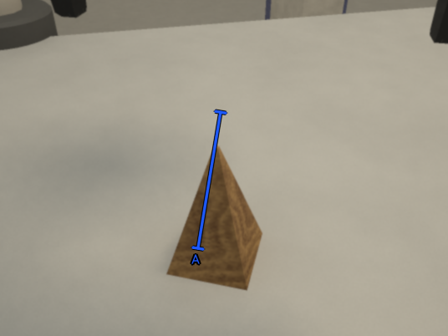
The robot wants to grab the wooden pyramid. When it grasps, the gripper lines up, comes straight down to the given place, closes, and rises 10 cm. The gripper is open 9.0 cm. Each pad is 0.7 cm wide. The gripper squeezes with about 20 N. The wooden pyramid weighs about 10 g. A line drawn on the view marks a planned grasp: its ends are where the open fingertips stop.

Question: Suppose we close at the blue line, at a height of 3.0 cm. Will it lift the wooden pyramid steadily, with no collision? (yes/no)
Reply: yes
